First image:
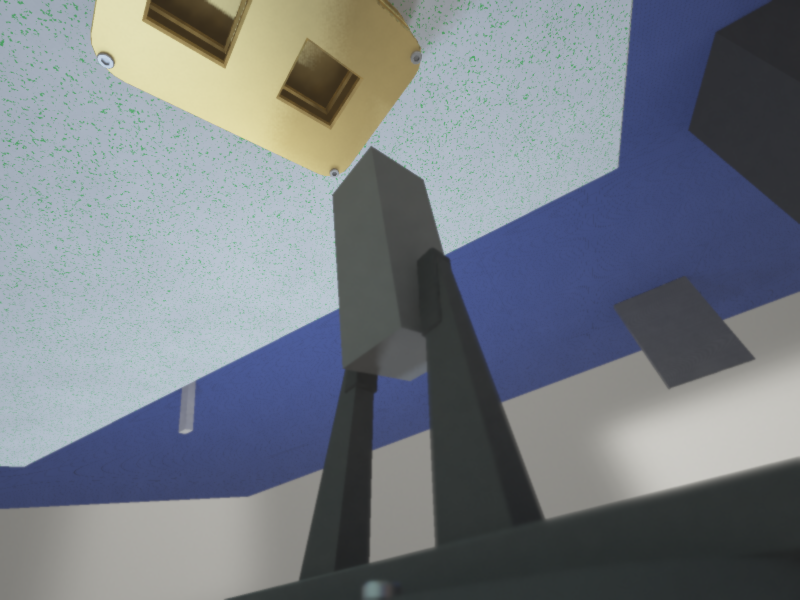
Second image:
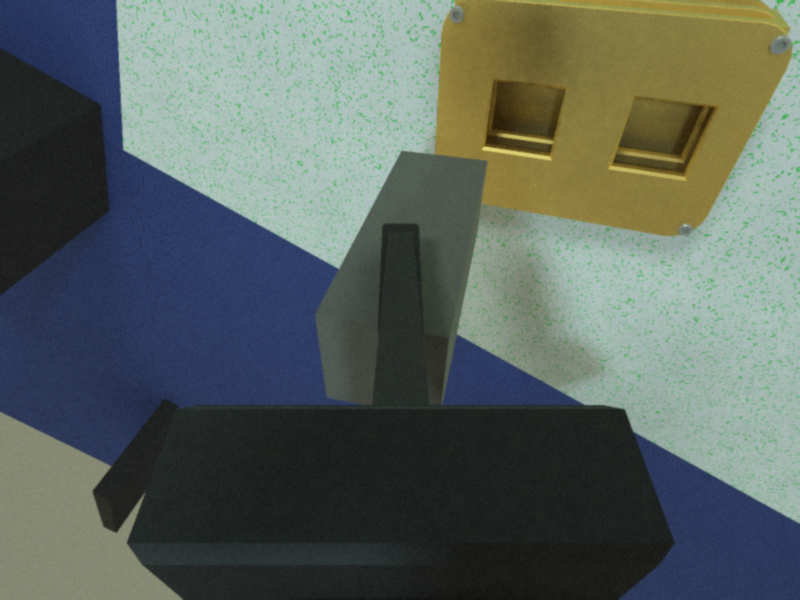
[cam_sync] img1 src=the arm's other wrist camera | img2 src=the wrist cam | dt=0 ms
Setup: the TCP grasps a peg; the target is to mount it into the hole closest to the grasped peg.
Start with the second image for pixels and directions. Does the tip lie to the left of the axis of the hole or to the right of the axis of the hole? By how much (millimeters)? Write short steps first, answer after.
Tip at (440, 194), hole at (522, 120)
Gap along the axis ≈ 58.2 mm
Pushed straight in, it lands at (478, 115)
Its miss has a component of 42.8 px to the left
Scale that way ≈ 2.58 px/mm
Offset = 42.8 / 2.58 = 16.6 mm
Answer: 16.6 mm left
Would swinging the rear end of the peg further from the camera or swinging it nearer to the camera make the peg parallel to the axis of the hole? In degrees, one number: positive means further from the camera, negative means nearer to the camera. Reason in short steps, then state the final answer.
If it were straight, the peg would be seen about 35° from end-on
It's seen about 30° from end-on
Its rear end leans 35 - 30 = 5° nearer to the camera, so its tip points further from the camera
Answer: 5
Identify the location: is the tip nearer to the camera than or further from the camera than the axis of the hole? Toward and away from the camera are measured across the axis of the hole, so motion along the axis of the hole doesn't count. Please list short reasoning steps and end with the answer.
The second image: tip at (440, 194), hole at (522, 120)
The first image: tip at (377, 187), hole at (320, 88)
Let g be the gap along the axis, d the offset away from the second image's camera, and s the offset to the right in the second image
s ≈ -16.6 mm
In the second image it looks 26.5 mm out along the axis: 0.41 g + 0.91 d + 0.09 s = 26.5
In the first image it looks 36.3 mm out along the axis: 0.44 g - 0.48 d - 0.76 s = 36.3
Solving: g = 58.6 mm, d = 4.4 mm
Answer: Further
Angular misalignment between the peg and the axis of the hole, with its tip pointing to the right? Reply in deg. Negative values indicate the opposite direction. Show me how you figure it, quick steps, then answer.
Tip at (440, 194)
30 mm back along its center line: (422, 248)
If it were straight, that would be at (413, 252)
The difference has a component of 7.6 px to the right
At about 3.7 px/mm, that's 7.6 / 3.7 = 2.1 mm
Its rear end leans asin(2.1 / 30) = 4° that way, so its tip points to the left
Answer: -4
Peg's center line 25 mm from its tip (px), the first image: (385, 233)
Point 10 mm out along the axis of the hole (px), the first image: (323, 100)
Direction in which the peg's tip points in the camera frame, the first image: [-0.14, -0.82, 0.55]
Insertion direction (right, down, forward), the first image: [-0.24, -0.81, 0.53]
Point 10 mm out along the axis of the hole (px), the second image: (518, 132)
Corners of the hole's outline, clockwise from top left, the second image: (492, 81), (565, 90), (549, 157), (484, 147)
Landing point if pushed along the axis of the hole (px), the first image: (352, 108)
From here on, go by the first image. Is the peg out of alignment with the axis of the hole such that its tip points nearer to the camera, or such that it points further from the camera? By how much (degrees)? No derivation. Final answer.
1° further
